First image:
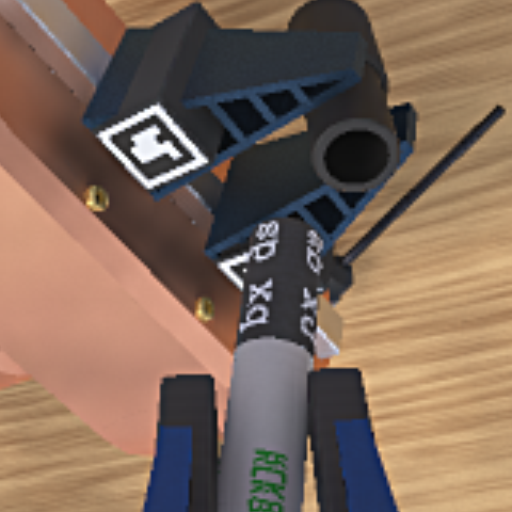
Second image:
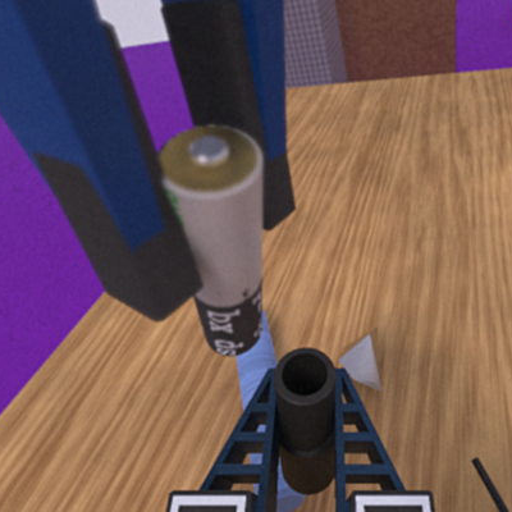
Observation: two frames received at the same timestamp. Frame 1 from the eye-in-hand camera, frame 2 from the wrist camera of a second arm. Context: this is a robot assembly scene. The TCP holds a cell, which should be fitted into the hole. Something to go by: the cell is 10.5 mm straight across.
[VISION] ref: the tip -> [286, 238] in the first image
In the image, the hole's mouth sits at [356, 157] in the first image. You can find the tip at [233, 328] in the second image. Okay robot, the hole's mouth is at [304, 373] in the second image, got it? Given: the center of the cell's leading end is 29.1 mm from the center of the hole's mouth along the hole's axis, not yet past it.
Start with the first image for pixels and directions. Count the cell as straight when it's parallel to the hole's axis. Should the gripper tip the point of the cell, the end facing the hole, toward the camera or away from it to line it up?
Away from it
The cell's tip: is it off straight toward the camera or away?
Toward, by 13°.
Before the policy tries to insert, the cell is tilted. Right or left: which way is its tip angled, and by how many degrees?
Right, 10 degrees
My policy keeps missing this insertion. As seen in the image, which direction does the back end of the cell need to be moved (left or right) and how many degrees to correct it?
Right, 10 degrees
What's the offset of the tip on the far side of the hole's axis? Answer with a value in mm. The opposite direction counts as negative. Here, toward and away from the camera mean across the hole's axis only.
-7
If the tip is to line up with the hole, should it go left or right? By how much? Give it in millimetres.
13 mm right
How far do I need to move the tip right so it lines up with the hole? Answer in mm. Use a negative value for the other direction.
13
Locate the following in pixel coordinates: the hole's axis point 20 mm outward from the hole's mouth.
[372, 226]
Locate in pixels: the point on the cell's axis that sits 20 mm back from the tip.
[273, 357]
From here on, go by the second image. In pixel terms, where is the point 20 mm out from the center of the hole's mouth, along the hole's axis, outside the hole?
[302, 321]
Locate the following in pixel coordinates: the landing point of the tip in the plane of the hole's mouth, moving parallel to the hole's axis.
[250, 408]
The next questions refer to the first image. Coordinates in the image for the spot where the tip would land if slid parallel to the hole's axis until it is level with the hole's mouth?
[276, 135]
